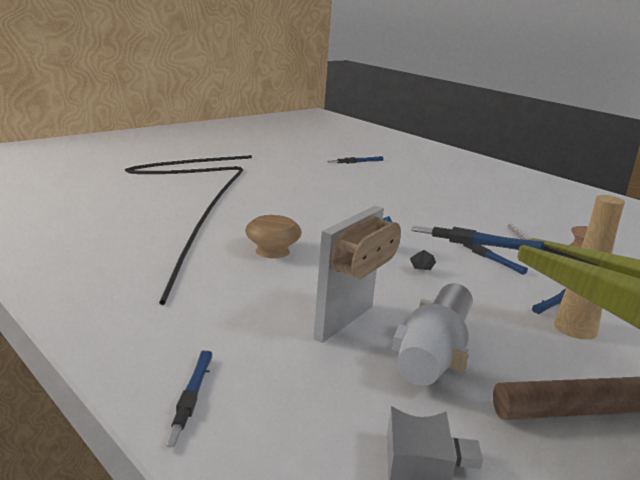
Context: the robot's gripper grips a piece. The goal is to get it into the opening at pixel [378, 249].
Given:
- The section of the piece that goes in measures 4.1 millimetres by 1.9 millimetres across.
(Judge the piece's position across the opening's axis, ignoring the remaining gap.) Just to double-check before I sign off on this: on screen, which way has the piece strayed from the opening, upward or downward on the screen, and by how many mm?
Upward, 17 mm
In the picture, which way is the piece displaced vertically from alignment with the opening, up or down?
Up
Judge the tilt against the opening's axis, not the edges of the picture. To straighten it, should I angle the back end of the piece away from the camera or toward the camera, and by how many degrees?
Away from the camera, 2 degrees
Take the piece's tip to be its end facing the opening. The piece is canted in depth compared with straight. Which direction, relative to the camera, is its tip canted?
Away from the camera
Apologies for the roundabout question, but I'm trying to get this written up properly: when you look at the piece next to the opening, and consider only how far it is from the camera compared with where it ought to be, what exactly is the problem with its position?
It's too far from the camera
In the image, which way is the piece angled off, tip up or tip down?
Tip down
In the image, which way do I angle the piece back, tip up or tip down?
Tip up
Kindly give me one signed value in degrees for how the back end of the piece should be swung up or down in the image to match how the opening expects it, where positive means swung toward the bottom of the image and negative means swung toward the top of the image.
+7°
